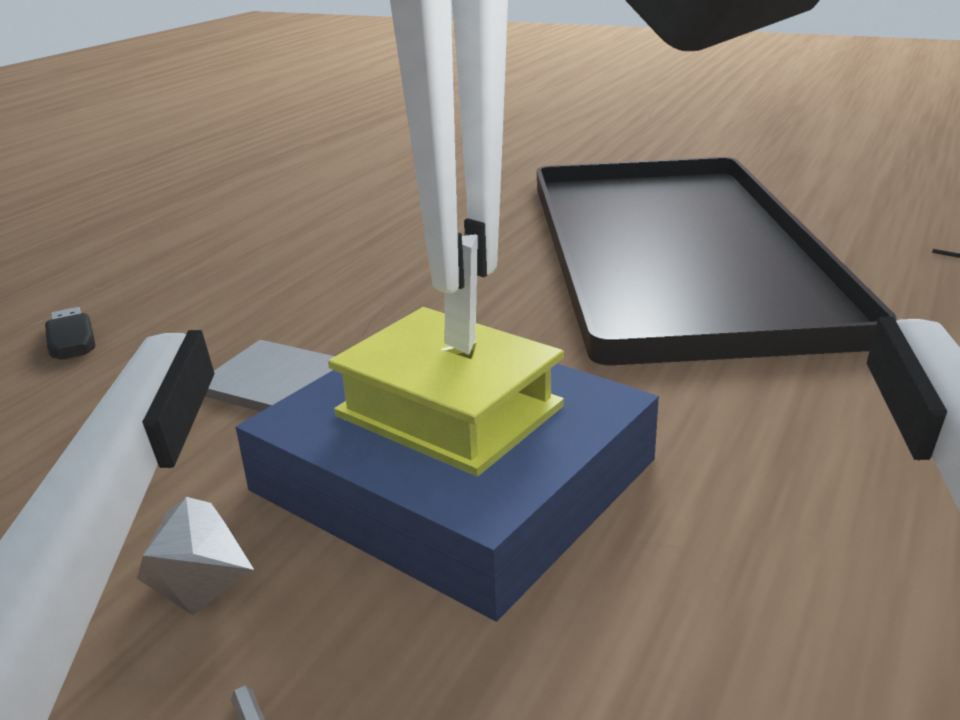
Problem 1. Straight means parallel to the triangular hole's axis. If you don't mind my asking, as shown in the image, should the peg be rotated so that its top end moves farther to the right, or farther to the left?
Its top end should move 4° farther to the left.

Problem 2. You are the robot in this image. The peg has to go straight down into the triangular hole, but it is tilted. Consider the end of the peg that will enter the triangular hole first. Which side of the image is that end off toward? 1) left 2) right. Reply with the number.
1

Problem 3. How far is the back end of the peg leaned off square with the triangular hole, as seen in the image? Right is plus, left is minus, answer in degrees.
4°
